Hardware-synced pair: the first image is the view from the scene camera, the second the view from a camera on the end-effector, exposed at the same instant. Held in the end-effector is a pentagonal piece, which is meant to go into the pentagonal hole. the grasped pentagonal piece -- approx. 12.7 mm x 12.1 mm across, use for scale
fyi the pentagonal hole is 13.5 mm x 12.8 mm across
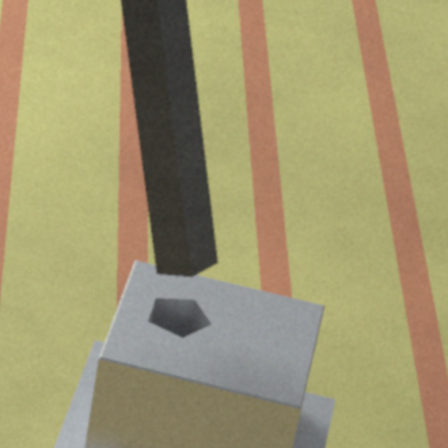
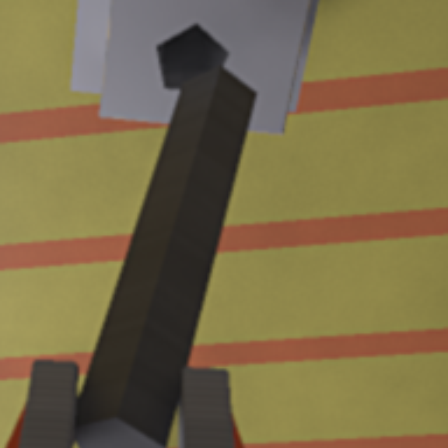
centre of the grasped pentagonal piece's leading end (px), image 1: (185, 264)
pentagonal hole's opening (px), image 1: (178, 316)
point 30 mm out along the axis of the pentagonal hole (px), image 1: (200, 199)
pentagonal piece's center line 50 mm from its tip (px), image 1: (155, 28)
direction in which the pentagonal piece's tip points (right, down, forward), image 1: [0.14, 0.93, 0.34]
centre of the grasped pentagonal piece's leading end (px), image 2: (218, 98)
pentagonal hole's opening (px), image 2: (191, 61)
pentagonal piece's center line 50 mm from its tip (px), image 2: (155, 316)
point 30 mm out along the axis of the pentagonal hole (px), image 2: (196, 126)
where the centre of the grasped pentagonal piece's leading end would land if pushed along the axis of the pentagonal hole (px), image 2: (214, 64)
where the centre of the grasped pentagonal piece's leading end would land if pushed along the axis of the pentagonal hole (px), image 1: (173, 328)
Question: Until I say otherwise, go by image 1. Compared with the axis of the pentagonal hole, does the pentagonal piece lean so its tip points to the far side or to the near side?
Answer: near side
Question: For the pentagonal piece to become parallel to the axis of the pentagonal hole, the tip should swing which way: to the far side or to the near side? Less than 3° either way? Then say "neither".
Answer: far side
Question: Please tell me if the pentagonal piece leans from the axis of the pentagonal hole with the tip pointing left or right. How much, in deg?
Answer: right, 16°
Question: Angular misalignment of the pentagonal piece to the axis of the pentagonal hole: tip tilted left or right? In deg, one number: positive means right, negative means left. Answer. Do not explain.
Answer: +16
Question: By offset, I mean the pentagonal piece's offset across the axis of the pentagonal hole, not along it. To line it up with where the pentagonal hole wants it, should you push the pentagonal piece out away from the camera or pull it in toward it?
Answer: Push out
